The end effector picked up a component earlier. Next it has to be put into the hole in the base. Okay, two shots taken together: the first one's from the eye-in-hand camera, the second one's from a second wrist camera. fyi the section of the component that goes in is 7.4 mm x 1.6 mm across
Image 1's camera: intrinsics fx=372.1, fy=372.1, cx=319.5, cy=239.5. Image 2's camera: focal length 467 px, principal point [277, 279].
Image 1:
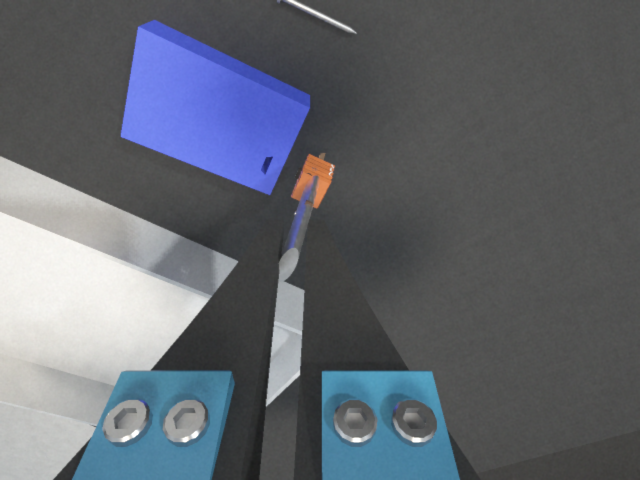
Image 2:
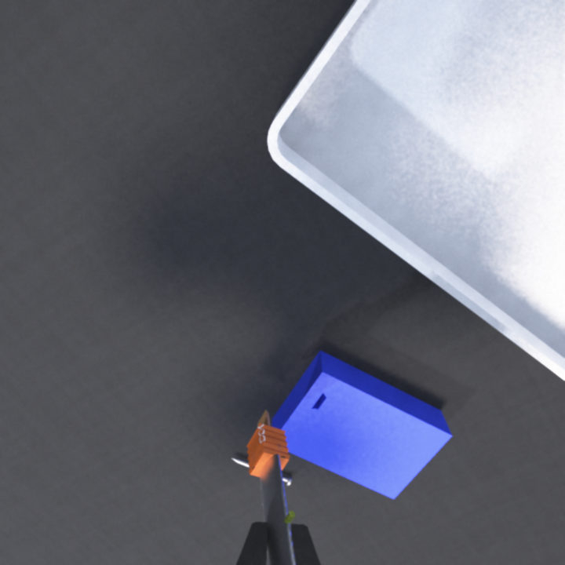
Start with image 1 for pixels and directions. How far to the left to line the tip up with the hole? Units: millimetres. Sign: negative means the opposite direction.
+20
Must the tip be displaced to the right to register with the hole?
no
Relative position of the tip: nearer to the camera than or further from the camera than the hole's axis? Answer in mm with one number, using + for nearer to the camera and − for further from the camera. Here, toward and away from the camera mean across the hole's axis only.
+7
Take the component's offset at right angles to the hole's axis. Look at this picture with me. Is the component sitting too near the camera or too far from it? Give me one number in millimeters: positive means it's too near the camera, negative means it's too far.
+7 mm
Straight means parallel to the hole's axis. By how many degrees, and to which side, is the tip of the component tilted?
8.4° to the right
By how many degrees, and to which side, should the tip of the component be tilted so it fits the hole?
8.4° to the left
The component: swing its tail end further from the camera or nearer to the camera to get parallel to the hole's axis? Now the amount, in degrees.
further, 0.1°
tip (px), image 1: [319, 160]
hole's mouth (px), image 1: [266, 164]
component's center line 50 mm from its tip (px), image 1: [295, 238]
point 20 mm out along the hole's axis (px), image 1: [260, 190]
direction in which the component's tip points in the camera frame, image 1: [0.13, -0.59, 0.80]
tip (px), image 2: [263, 417]
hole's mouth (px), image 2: [319, 402]
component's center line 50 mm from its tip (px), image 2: [278, 541]
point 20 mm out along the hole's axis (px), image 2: [322, 439]
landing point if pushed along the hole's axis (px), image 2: [264, 407]
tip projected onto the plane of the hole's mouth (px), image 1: [319, 154]
